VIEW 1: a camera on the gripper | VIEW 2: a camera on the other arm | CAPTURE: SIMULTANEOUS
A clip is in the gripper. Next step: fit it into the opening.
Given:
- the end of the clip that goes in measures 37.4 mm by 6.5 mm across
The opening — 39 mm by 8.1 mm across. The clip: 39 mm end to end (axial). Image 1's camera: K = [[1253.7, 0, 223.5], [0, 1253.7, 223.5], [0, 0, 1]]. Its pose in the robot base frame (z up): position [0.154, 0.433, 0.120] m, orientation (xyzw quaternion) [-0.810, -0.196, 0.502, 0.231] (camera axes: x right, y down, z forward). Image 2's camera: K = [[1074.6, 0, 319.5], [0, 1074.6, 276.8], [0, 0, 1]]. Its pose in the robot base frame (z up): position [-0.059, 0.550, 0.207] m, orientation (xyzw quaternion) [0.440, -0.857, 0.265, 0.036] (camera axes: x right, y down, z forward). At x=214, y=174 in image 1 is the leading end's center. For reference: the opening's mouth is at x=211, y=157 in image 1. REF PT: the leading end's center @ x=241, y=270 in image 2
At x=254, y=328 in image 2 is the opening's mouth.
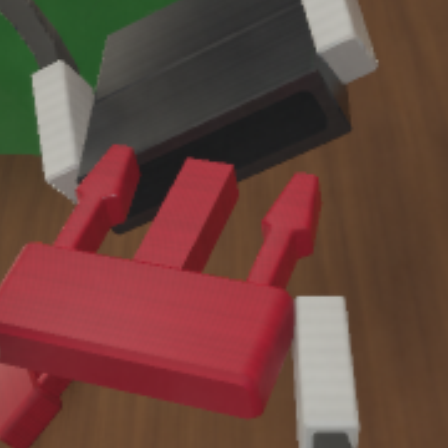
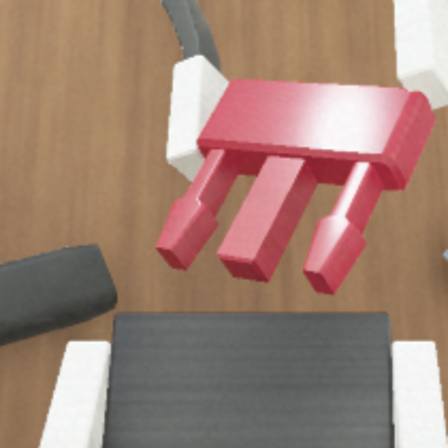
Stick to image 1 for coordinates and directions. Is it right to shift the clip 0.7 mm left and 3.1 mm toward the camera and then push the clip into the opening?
No. That move goes the wrong way. Swing the clip's rear end 18° right and 14° toward the camera, pivoting on its leading end. Turn it 23° counterclockwise, as seen from its rear end. Move the clip 0.7 mm left and 3.1 mm away from the camera. Then slide it straight in.
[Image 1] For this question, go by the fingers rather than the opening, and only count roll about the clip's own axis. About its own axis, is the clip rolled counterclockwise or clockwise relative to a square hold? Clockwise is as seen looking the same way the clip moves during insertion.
Counterclockwise
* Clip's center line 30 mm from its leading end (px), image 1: x=137, y=324
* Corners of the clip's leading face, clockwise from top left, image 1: x=111, y=143, x=318, y=175, x=322, y=206, x=119, y=174
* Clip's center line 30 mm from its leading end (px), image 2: x=312, y=133
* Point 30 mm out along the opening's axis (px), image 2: x=258, y=172
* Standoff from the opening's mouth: 9.5 mm
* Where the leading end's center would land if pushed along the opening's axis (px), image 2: x=239, y=322
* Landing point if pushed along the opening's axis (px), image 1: x=216, y=141
